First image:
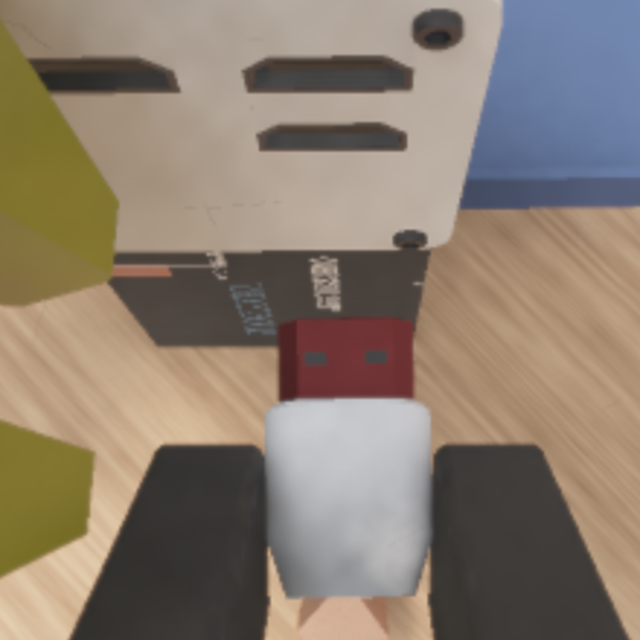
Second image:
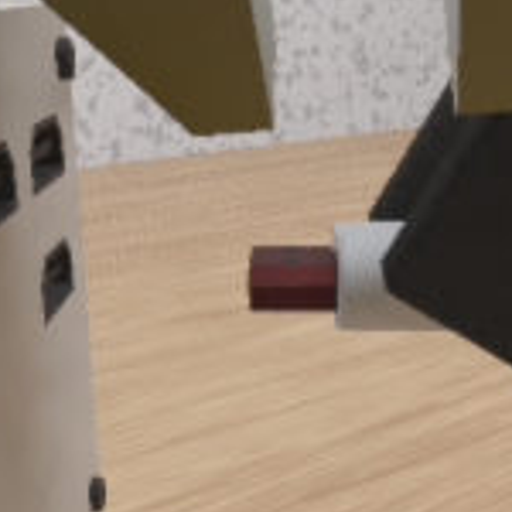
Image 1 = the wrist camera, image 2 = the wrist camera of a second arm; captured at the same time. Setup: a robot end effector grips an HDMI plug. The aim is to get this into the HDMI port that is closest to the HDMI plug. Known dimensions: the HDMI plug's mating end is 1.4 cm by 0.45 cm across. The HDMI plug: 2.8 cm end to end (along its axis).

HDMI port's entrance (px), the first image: [332, 137]
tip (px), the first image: [345, 323]
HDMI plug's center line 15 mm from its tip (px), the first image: [348, 465]
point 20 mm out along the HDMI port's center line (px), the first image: [331, 320]
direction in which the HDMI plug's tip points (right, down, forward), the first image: [-0.02, -0.99, 0.12]
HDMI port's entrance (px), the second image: [57, 277]
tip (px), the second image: [250, 275]
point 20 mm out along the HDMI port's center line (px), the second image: [247, 277]
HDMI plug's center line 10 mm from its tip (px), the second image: [343, 275]
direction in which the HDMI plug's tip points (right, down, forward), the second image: [-1.00, 0.01, -0.01]
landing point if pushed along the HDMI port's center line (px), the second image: [60, 275]
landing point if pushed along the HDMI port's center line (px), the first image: [345, 138]

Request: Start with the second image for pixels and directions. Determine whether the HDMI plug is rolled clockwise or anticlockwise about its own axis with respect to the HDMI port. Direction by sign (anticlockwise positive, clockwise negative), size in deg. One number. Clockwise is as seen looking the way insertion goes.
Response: -1

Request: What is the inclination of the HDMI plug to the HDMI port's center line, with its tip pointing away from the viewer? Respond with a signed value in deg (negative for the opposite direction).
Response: -1

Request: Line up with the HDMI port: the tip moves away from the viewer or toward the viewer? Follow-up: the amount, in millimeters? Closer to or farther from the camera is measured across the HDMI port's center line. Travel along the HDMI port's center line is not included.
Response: 1 mm toward
